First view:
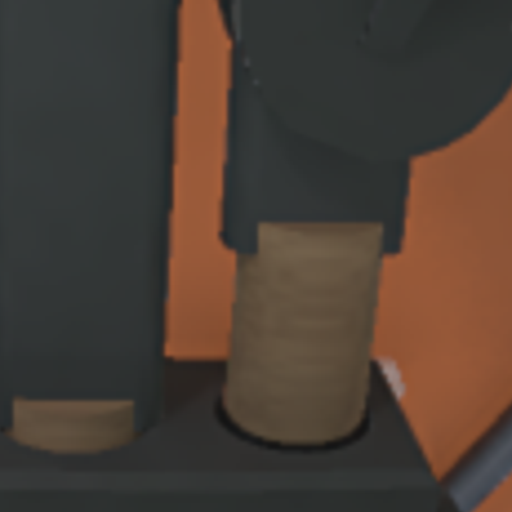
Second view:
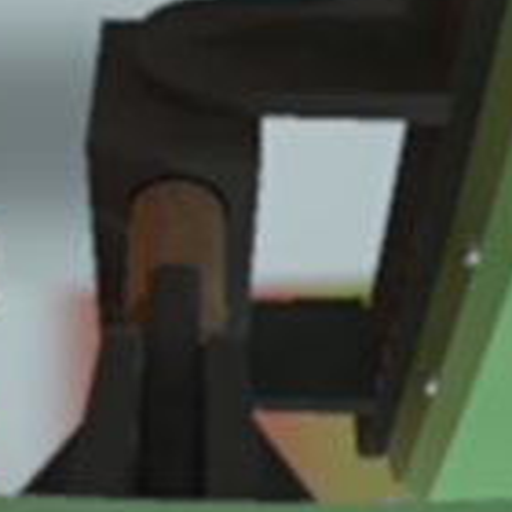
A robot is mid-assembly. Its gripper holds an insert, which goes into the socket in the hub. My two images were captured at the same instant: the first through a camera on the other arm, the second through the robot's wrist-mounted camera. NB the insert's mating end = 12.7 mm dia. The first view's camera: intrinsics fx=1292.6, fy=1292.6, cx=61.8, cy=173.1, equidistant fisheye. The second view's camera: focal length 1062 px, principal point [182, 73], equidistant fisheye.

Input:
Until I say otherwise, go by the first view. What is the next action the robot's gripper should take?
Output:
It's lined up and straight, so guide it straight in.

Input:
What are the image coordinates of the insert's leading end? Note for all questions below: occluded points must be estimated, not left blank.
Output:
[293, 410]

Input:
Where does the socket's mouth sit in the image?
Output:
[293, 412]

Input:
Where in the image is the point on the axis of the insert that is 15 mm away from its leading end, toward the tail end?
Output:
[309, 257]

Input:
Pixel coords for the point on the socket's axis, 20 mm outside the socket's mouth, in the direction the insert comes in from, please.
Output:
[312, 205]

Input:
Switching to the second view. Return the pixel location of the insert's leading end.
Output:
[177, 211]

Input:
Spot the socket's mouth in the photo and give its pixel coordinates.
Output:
[177, 210]

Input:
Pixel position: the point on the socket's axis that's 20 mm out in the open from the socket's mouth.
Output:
[173, 323]

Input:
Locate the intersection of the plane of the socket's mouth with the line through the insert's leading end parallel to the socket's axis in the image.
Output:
[177, 210]

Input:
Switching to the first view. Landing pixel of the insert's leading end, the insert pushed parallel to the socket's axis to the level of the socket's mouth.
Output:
[293, 412]
